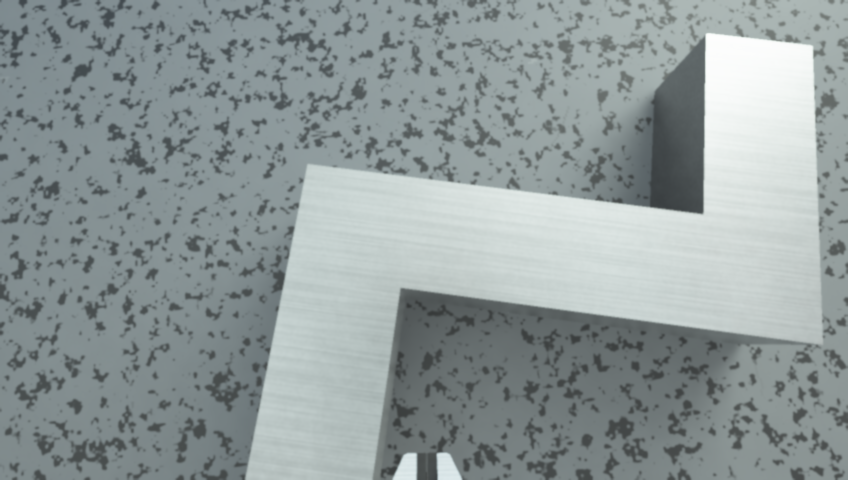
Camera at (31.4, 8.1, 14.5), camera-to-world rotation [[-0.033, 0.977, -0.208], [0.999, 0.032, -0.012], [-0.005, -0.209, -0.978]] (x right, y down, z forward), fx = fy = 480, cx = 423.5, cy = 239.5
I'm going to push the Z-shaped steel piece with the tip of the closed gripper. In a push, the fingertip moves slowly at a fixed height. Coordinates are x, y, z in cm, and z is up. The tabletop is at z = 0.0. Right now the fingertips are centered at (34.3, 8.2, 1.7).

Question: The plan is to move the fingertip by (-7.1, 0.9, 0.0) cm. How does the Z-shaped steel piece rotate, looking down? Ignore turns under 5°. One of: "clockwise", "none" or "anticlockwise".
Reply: clockwise
